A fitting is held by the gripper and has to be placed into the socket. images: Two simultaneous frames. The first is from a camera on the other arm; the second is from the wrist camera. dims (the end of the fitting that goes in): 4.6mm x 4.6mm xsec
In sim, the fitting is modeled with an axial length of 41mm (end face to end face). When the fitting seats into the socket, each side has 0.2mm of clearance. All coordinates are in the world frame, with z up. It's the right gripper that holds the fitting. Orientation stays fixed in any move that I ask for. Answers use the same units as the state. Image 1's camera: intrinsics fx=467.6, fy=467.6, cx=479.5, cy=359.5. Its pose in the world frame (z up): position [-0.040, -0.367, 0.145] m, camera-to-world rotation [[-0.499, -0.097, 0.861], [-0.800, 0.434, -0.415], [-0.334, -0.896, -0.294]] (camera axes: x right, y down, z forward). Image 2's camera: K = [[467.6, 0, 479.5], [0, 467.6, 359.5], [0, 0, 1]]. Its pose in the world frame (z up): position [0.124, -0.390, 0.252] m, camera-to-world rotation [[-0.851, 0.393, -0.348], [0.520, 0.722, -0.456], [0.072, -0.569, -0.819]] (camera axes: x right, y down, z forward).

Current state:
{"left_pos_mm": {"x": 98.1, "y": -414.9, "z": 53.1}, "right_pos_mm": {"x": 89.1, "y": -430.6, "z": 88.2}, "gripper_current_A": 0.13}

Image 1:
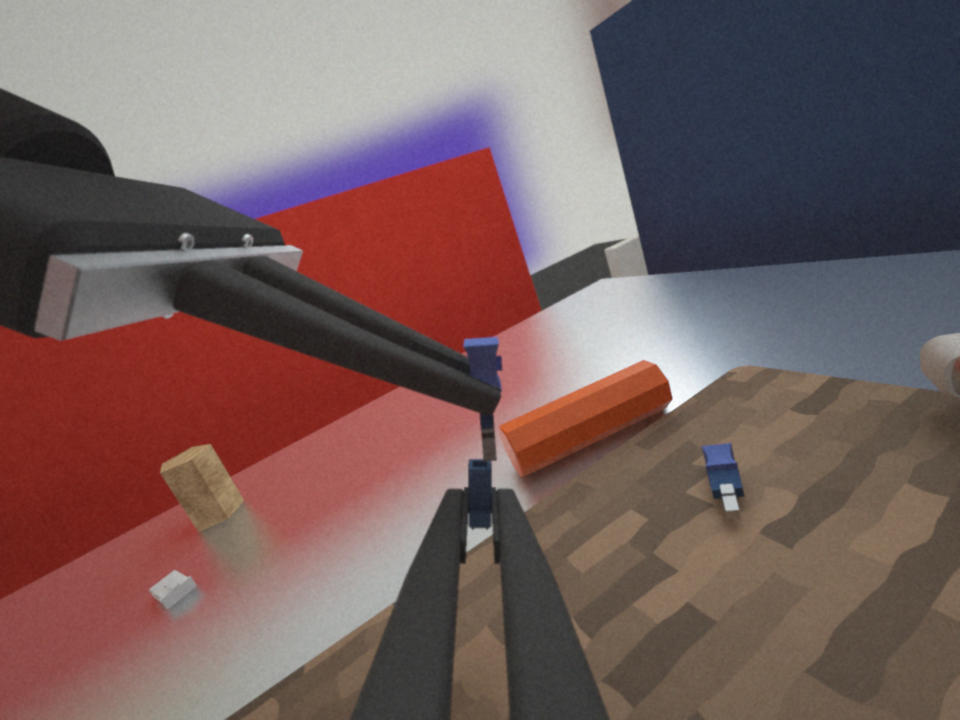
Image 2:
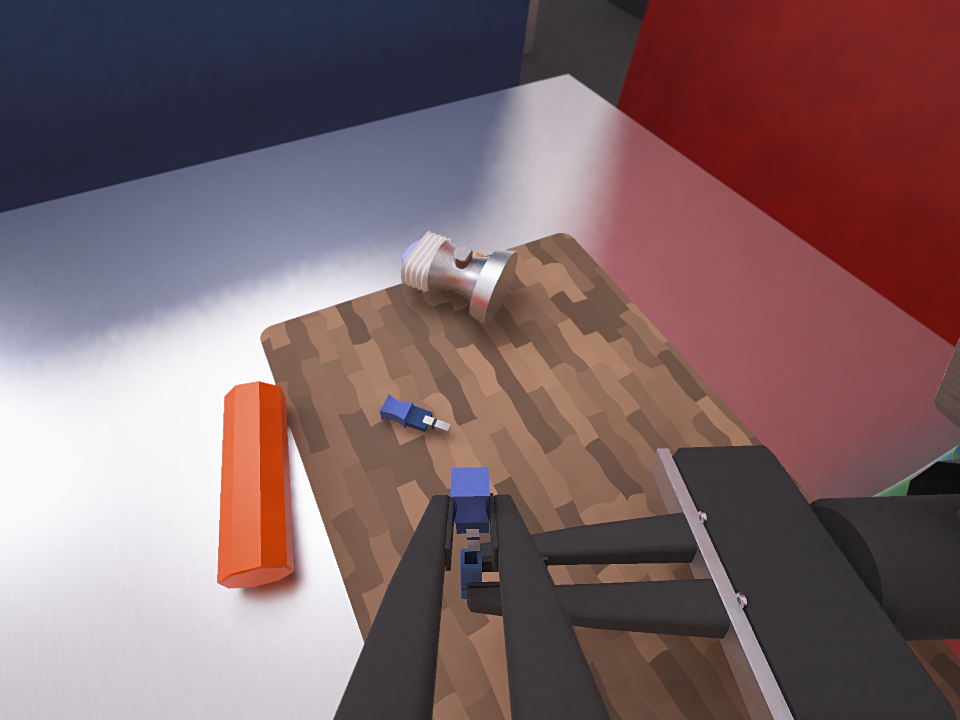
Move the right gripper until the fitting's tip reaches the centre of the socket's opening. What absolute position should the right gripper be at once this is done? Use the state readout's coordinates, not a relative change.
{"x": 92.0, "y": -427.6, "z": 86.9}
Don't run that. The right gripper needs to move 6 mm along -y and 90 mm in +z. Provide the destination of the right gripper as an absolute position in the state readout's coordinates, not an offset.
{"x": 89.1, "y": -436.6, "z": 178.2}
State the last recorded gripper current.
0.13 A
